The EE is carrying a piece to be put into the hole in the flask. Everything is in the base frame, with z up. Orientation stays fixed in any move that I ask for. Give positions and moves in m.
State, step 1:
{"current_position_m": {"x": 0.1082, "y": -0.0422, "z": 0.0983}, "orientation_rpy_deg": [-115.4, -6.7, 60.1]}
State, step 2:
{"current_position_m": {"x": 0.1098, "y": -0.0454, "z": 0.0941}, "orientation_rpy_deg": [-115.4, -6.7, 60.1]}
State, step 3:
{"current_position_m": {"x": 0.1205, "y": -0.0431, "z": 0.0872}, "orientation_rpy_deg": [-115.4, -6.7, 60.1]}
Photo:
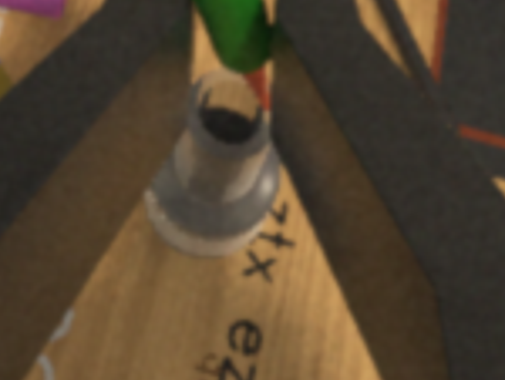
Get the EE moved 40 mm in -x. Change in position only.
{"x": -0.0400, "y": 0.0000, "z": 0.0000}
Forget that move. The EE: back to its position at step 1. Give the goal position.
{"x": 0.1082, "y": -0.0422, "z": 0.0983}
